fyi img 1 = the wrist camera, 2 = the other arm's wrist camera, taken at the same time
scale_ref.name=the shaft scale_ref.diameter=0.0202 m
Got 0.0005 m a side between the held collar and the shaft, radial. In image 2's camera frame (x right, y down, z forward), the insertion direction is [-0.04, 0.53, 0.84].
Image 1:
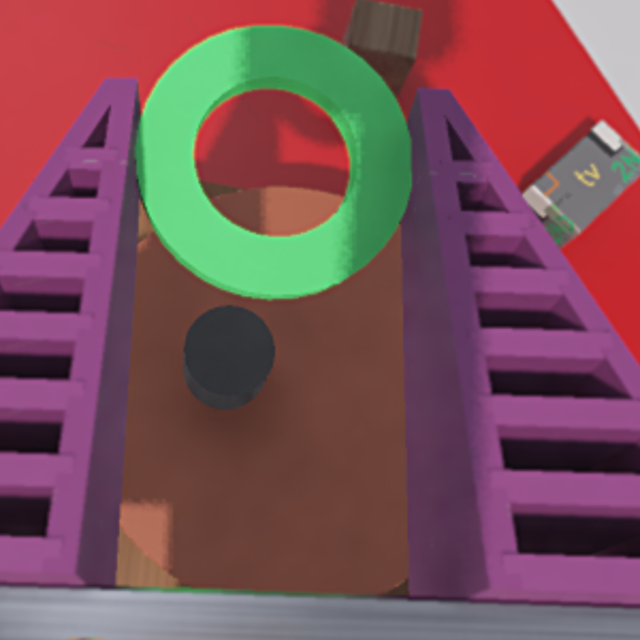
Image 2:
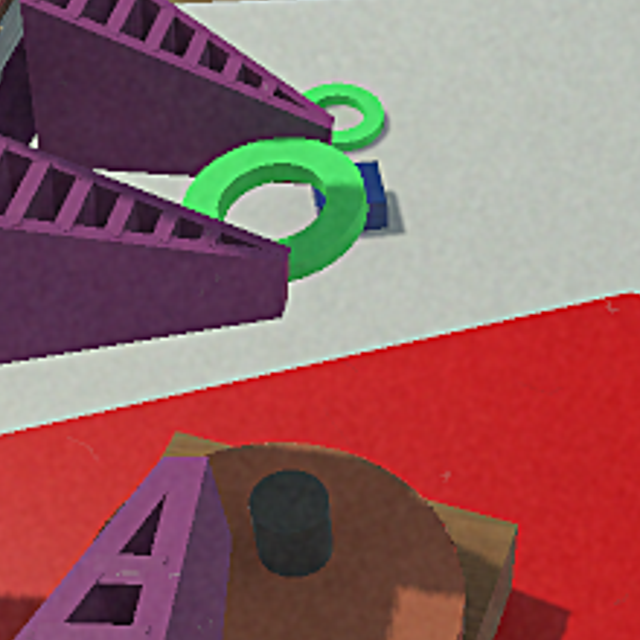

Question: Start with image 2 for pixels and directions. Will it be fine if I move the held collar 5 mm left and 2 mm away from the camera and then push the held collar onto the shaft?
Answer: Not yet. Swing the held collar's top 8 deg right, pivoting on its leading end. Then make that move, and slide it straight on.
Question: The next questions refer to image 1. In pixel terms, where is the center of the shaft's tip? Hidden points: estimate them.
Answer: (229, 350)
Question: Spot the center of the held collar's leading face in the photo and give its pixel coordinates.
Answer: (271, 164)
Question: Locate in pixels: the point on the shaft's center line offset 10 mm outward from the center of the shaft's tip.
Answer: (232, 340)
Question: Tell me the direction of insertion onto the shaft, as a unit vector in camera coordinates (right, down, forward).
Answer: [-0.05, 0.37, 0.93]
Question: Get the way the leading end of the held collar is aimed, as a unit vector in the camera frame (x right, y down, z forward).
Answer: [-0.09, 0.24, 0.97]
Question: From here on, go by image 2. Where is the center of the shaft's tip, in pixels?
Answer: (289, 501)
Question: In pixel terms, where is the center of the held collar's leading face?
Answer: (277, 218)
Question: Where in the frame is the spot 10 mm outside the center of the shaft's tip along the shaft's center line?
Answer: (285, 476)
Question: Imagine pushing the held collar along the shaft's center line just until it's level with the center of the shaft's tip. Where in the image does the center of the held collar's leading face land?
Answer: (311, 504)
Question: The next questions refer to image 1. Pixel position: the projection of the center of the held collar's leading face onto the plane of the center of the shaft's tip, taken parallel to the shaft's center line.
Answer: (231, 324)
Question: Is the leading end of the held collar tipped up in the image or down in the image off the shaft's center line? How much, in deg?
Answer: up, 8 deg
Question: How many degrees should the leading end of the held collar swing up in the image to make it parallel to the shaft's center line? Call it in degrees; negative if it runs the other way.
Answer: -8
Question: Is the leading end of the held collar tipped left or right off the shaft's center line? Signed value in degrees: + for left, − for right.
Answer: 2
